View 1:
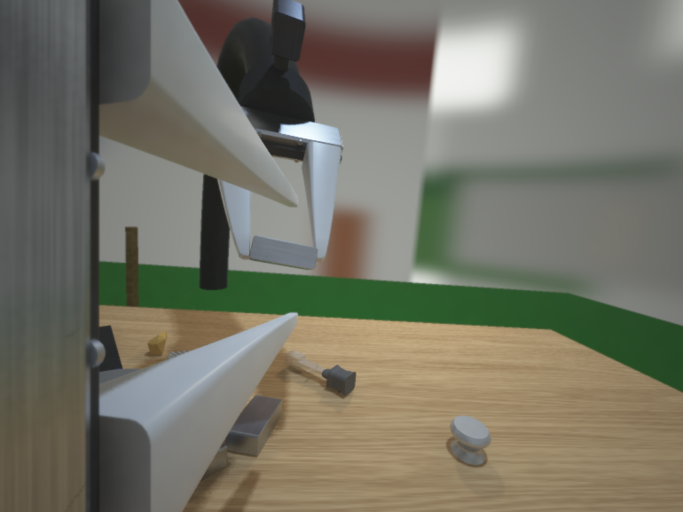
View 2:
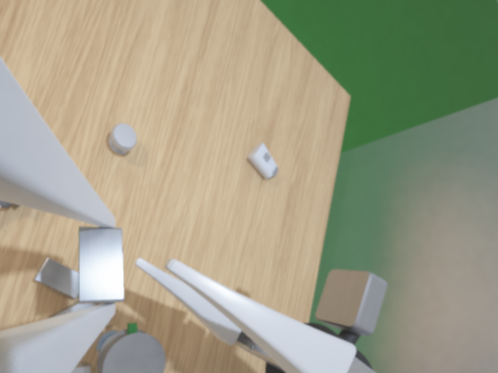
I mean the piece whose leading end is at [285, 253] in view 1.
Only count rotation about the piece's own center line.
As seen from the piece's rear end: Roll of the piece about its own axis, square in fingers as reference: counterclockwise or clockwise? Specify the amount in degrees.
Counterclockwise, 8°
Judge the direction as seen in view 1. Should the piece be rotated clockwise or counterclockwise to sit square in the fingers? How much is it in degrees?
Counterclockwise, 8°
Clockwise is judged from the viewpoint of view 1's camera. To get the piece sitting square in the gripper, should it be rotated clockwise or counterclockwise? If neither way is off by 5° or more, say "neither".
Counterclockwise
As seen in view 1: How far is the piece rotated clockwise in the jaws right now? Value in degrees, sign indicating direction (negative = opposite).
8
